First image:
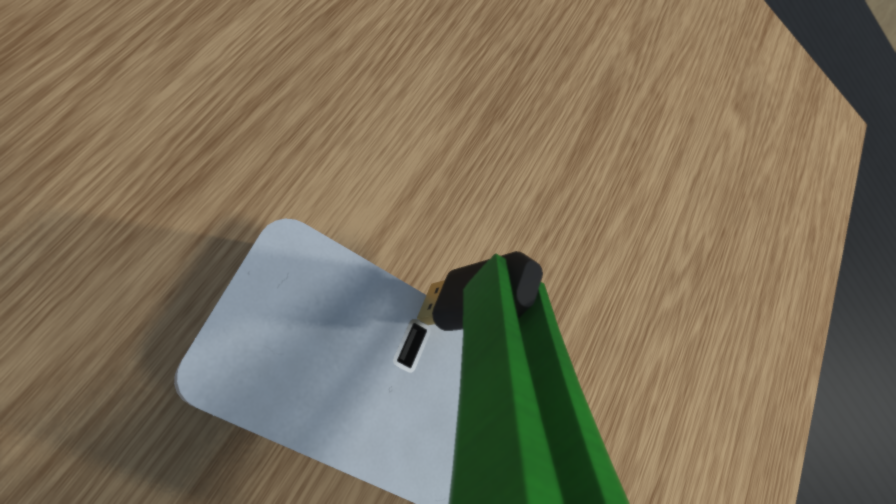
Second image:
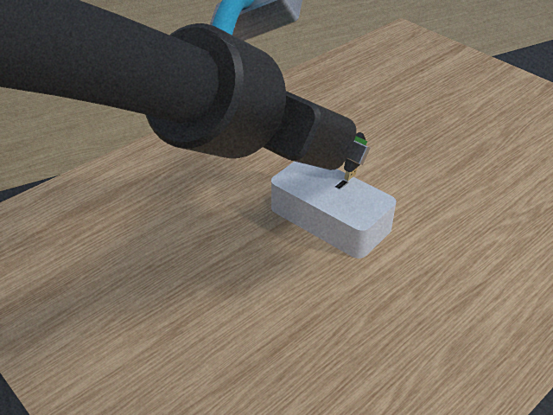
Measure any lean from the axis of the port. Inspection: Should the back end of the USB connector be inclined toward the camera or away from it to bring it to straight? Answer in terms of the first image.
The back end should be inclined 4° toward the camera.
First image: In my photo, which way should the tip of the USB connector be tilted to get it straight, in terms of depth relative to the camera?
Away from the camera
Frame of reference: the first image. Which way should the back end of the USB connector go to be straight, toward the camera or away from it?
Toward the camera, by 4°.
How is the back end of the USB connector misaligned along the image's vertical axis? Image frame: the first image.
Tilted down
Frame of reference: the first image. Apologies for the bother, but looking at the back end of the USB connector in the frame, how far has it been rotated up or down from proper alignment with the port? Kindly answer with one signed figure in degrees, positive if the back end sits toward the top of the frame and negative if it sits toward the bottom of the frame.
-3°
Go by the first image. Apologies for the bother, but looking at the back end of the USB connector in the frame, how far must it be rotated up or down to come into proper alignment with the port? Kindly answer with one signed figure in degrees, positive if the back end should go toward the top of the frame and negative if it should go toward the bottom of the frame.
+3°
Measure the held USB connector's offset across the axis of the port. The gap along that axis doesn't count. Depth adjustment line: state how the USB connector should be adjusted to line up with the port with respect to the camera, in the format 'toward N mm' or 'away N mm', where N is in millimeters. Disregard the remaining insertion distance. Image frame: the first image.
toward 8.5 mm
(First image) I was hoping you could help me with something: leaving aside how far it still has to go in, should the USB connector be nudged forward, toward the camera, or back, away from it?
forward
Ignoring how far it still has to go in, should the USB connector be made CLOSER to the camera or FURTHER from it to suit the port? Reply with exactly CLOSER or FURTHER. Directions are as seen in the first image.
CLOSER
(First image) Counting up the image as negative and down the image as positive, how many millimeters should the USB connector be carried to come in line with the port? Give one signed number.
+10.3 mm
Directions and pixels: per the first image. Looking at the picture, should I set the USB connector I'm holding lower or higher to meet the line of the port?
lower
